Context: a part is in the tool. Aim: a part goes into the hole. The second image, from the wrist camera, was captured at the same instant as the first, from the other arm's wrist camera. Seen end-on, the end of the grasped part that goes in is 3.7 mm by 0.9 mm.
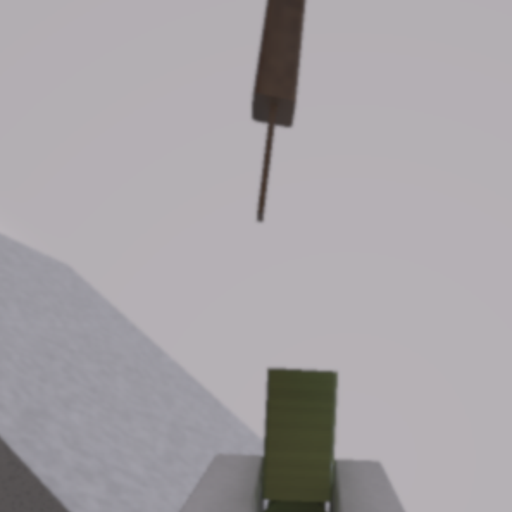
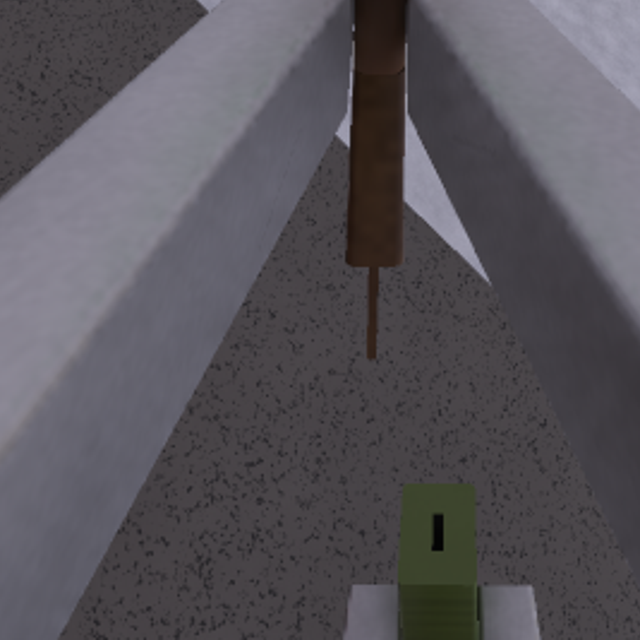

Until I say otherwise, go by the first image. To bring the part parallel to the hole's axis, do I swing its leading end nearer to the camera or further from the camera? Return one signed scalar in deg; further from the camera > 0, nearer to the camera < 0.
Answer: 0
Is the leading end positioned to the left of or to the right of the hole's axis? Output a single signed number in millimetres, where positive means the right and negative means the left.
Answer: -6.3
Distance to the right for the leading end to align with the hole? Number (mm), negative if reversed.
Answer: 6.3
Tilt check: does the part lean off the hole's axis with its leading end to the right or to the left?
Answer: Left
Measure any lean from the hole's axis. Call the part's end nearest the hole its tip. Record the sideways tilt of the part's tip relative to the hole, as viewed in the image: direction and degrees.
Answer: Left, 4°
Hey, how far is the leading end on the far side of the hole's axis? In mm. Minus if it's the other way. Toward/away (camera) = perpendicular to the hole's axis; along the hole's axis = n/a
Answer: 5.8
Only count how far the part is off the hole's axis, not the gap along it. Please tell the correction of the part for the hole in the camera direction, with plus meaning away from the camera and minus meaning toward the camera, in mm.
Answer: -5.8 mm
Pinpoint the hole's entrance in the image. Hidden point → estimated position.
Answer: (302, 375)
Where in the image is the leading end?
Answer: (260, 217)
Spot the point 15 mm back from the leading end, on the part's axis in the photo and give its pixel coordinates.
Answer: (273, 104)
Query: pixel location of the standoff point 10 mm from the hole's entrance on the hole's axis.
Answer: (306, 294)
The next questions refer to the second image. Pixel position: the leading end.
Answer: (371, 345)
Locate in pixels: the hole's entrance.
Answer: (438, 532)
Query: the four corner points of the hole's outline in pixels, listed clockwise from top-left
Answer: (432, 513), (444, 513), (443, 550), (431, 550)
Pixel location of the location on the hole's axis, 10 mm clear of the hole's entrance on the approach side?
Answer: (435, 468)
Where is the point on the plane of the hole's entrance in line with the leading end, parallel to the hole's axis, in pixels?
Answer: (381, 483)
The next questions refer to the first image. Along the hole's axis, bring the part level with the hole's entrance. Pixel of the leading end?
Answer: (252, 378)
